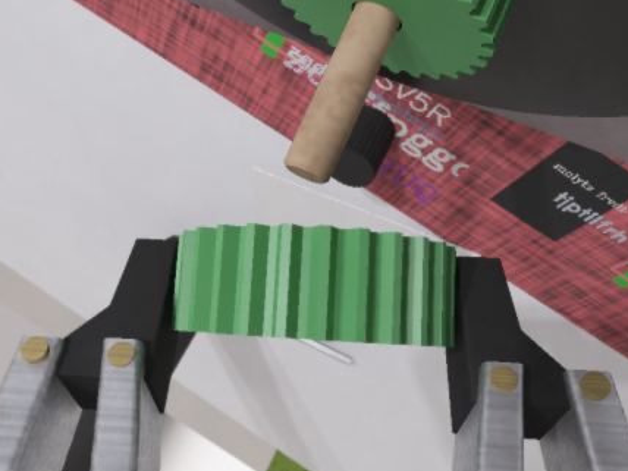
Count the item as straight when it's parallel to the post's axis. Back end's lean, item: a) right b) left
a
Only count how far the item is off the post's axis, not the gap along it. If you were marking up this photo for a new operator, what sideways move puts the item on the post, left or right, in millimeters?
Left, 8.3 mm
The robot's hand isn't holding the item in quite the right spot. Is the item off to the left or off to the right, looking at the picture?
It's off to the right.
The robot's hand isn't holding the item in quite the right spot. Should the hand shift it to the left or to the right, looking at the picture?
It should shift it to the left.
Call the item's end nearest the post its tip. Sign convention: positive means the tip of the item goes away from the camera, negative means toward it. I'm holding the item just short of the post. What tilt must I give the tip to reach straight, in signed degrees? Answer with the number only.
-2
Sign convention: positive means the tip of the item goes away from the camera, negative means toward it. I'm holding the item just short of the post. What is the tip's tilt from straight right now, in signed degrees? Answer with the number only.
2
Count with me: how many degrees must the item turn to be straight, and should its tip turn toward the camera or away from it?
2 degrees, toward the camera.
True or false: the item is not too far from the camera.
True
